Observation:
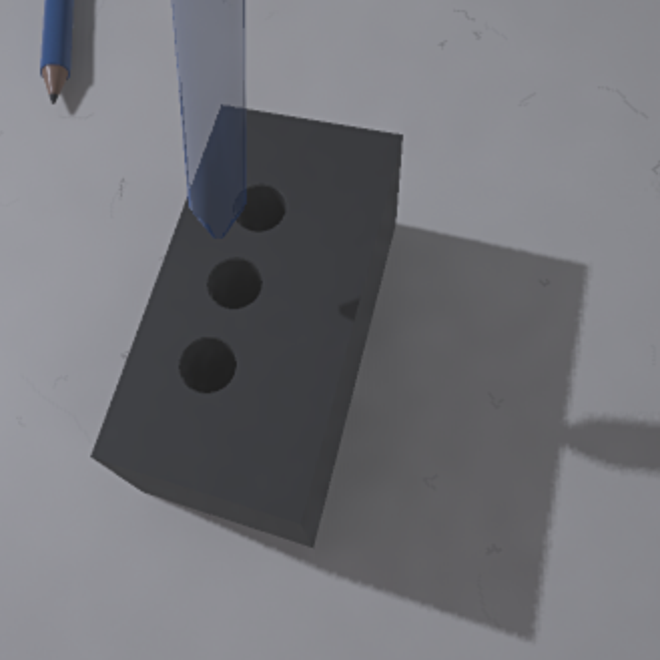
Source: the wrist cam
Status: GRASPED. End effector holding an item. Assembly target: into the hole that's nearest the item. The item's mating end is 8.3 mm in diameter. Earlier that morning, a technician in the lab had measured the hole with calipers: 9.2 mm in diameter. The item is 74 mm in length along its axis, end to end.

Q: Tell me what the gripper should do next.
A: Tilt the item's back end 11 deg left and 10 deg towards the camera, pivoting on its tip. Move the item 1 mm towards the camera. Then guide it straight in.
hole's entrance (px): (235, 283)
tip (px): (218, 233)
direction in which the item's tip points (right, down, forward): [0.04, 0.63, 0.77]
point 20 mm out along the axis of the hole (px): (216, 229)
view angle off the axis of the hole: 25 deg
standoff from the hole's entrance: 17 mm
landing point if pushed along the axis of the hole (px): (234, 278)
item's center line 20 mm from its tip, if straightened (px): (193, 164)
